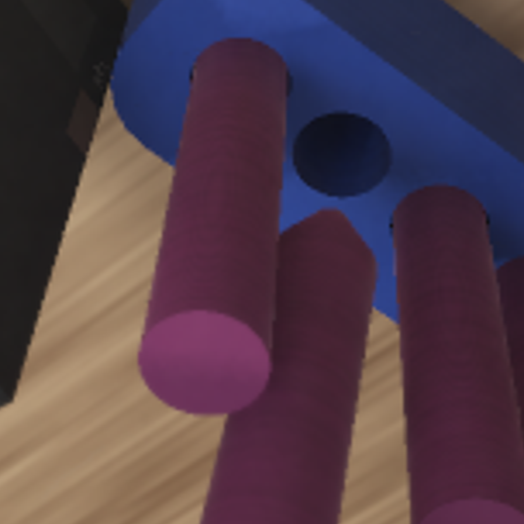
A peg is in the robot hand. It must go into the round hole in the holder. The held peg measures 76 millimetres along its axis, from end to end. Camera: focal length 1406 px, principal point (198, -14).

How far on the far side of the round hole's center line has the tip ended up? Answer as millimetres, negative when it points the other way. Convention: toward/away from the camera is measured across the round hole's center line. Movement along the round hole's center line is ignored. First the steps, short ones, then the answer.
Tip at (331, 220), round hole at (341, 155)
Gap along the axis ≈ 18.3 mm
Pushed straight in, it lands at (331, 126)
Its miss has a component of 28.8 px towards the camera
Scale that way ≈ 7.73 px/mm
Offset = 28.8 / 7.73 = 3.7 mm
Answer: -3.7
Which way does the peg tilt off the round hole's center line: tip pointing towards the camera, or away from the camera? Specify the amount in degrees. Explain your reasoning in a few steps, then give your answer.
Tip at (331, 220)
30 mm back along its center line: (281, 464)
If it were straight, that would be at (329, 434)
The difference has a component of 36.2 px away from the camera
At about 9.52 px/mm, that's 36.2 / 9.52 = 3.8 mm
Its tail end leans asin(3.8 / 30) = 7° that way, so its tip points towards the camera
Answer: Towards, 7°
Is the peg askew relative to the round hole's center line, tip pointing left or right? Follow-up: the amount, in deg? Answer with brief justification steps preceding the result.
Tip at (331, 220)
30 mm back along its center line: (281, 464)
If it were straight, that would be at (329, 434)
The difference has a component of 48.6 px left
At about 12.41 px/mm, that's 48.6 / 12.41 = 3.9 mm
Its tail end leans asin(3.9 / 30) = 7° that way, so its tip points right
Answer: Right, 7°
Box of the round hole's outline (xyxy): [292, 112, 391, 197]
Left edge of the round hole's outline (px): (292, 154)
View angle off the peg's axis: 42°
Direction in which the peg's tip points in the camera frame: [0.21, -0.53, 0.82]
